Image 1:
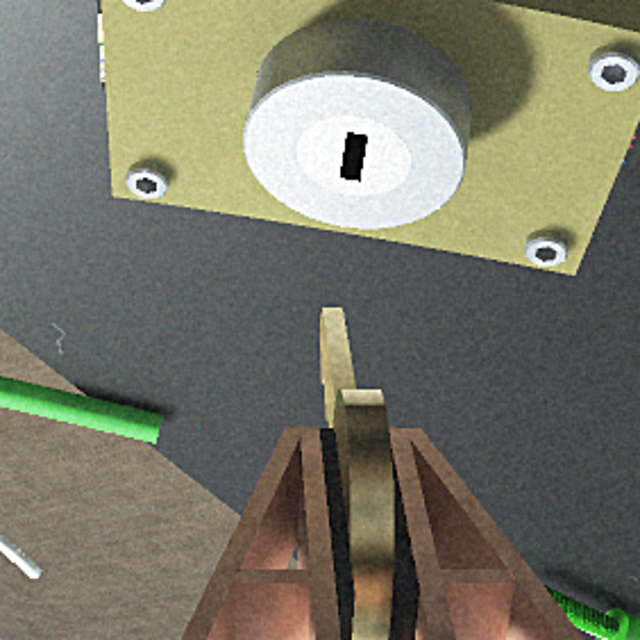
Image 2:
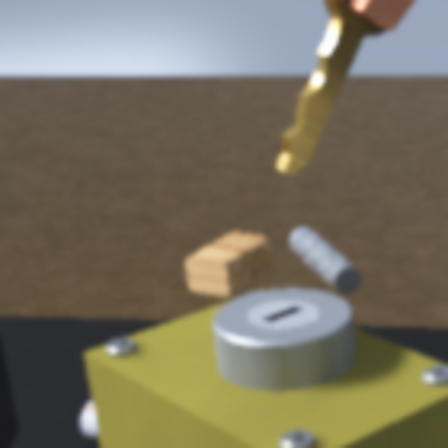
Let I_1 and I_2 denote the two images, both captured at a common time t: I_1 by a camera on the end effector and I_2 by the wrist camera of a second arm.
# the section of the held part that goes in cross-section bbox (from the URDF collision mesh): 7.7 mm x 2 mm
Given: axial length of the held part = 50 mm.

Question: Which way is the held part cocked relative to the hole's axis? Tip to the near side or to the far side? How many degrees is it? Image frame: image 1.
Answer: Far side, 31°
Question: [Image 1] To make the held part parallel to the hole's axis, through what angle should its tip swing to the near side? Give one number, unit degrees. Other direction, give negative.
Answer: 31
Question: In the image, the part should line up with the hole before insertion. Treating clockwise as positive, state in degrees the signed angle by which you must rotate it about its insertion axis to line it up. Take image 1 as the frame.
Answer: +5°
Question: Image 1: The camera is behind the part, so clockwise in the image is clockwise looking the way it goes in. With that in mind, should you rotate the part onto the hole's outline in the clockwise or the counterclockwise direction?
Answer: Rotate it in the clockwise direction.
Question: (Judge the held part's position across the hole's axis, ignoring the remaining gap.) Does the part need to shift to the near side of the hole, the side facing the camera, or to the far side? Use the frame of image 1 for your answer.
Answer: far
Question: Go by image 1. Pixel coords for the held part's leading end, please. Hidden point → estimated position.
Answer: [329, 330]
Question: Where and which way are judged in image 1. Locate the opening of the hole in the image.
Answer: [353, 156]
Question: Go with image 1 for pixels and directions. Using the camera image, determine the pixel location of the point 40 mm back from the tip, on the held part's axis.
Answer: [359, 544]
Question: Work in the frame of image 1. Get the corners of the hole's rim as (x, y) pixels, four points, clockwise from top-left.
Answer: [346, 131], [368, 134], [360, 181], [339, 178]
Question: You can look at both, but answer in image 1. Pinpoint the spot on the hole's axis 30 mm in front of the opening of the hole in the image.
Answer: [319, 361]
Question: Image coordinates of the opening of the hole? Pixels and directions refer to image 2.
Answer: [283, 314]
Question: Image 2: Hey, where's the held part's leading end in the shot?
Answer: [284, 171]
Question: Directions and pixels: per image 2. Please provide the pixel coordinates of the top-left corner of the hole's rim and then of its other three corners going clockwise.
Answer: [261, 318], [295, 306], [303, 309], [270, 322]
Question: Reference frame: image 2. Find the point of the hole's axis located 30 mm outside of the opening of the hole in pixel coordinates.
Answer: [270, 161]
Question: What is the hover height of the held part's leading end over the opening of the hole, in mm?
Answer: 27.6 mm
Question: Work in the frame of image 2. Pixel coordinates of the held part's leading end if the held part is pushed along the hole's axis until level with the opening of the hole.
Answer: [294, 311]
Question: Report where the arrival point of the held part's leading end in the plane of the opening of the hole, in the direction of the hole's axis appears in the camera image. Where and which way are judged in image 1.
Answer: [360, 143]
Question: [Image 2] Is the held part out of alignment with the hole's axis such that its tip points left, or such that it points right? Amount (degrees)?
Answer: Left, 29°
